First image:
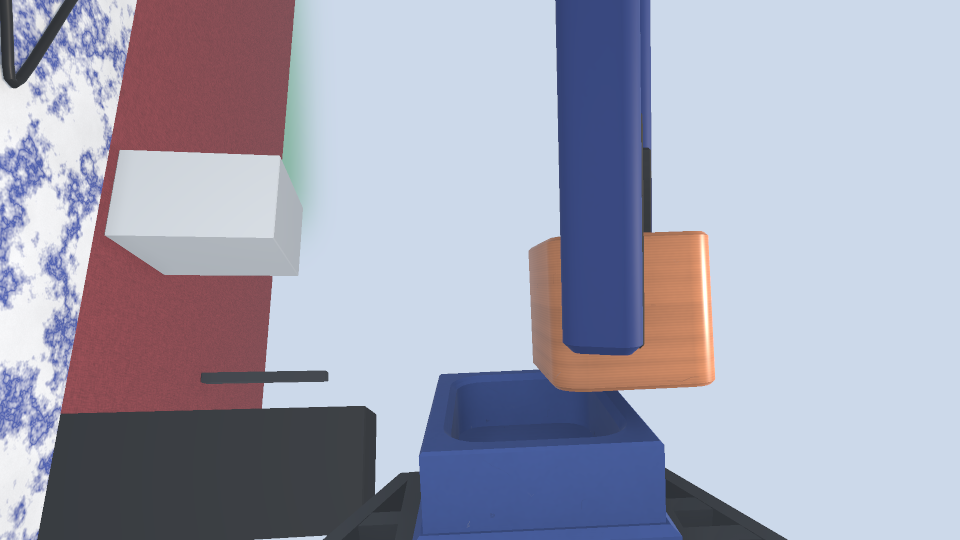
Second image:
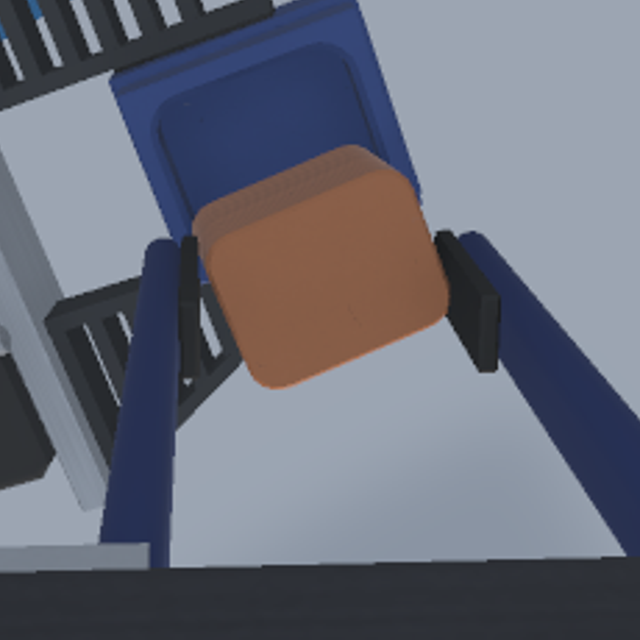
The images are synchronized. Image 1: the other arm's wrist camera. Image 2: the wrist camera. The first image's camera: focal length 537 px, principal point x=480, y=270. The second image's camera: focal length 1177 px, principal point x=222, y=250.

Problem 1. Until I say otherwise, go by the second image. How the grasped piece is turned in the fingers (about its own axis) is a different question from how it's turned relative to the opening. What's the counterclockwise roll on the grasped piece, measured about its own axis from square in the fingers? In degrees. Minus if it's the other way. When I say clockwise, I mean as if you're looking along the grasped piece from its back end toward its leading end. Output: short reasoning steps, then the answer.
Across its leading end, its midline runs from x=216, y=281 to x=389, y=207
Square in the fingers, that would run from x=208, y=248 to x=394, y=240
So it's rolled about 21° counterclockwise
Answer: 21
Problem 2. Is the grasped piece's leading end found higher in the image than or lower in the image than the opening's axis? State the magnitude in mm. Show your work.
Leading end at x=302, y=244, opening at x=271, y=152
Gap along the axis ≈ 4.1 mm
Pushed straight in, it lands at x=300, y=237
Its miss has a component of 84.8 px down in the image
Scale that way ≈ 6.52 px/mm
Offset = 84.8 / 6.52 = 13.0 mm
Answer: 13.0 mm lower
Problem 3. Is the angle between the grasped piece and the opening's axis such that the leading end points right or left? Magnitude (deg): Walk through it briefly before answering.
Leading end at x=302, y=244
20 mm back along its center line: x=329, y=280
If it were straight, that would be at x=314, y=285
The difference has a component of 15.1 px right
At about 7.6 px/mm, that's 15.1 / 7.6 = 2.0 mm
Its back end leans asin(2.0 / 20) = 6° that way, so its leading end points left
Answer: 6° left
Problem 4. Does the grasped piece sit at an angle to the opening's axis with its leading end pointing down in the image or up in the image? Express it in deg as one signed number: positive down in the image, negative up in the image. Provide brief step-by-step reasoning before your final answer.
Leading end at x=302, y=244
20 mm back along its center line: x=329, y=280
If it were straight, that would be at x=314, y=285
The difference has a component of 4.3 px up in the image
At about 7.27 px/mm, that's 4.3 / 7.27 = 0.6 mm
Its back end leans asin(0.6 / 20) = 2° that way, so its leading end points down in the image
Answer: 2
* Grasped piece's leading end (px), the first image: x=612, y=372
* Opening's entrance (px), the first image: x=527, y=400
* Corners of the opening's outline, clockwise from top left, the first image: x=457, y=377, x=583, y=372, x=627, y=432, x=448, y=440
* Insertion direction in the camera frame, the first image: [0.05, 1.00, 0.08]
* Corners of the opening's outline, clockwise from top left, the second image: x=147, y=112, x=340, y=39, x=392, y=191, x=205, y=259
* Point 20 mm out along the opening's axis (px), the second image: x=279, y=181
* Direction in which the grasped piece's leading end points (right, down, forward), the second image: [-0.11, -0.24, 0.96]
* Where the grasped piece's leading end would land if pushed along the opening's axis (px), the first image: x=613, y=397
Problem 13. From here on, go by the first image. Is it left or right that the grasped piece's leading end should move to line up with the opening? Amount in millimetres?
13.7 mm left
